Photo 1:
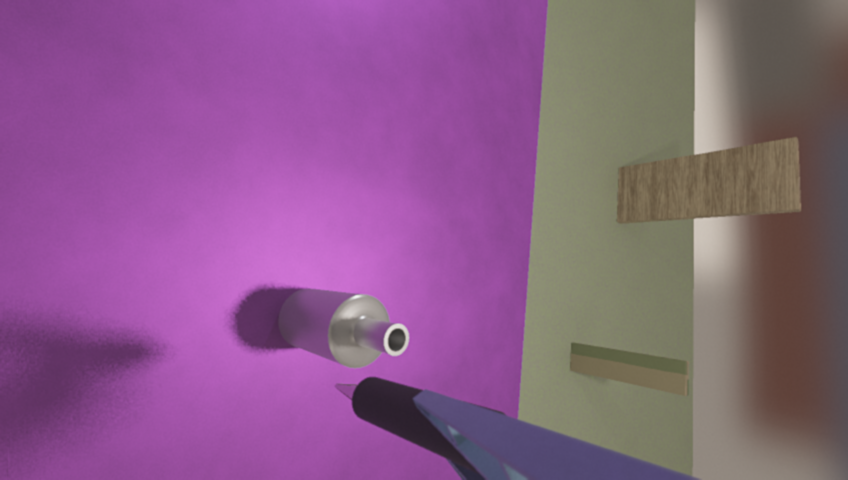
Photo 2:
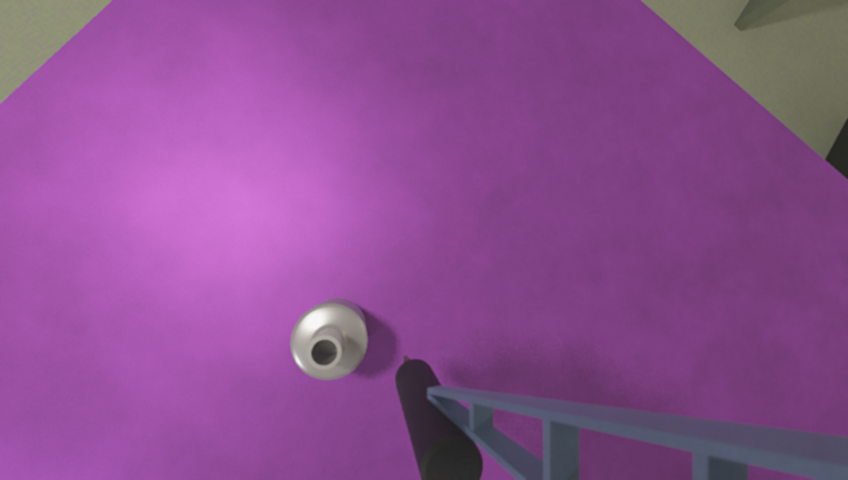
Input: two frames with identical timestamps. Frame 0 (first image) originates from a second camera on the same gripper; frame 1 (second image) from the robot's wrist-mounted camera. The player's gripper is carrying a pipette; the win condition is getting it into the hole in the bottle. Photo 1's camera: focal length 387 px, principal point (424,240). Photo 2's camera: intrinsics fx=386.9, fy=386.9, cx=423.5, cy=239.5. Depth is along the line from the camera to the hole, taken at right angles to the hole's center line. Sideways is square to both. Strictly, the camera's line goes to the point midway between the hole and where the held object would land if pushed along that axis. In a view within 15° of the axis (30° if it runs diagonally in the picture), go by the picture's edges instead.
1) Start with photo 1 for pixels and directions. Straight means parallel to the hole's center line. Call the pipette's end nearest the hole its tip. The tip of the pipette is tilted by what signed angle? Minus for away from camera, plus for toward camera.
-5°
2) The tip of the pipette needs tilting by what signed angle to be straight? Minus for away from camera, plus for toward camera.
+5°
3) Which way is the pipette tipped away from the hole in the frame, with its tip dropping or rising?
dropping
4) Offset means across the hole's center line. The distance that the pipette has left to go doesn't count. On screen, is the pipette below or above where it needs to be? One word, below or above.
below
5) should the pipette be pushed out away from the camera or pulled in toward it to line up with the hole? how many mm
pushed out away from the camera, 23 mm
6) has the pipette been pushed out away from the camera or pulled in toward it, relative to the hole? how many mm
pulled in toward the camera, 23 mm
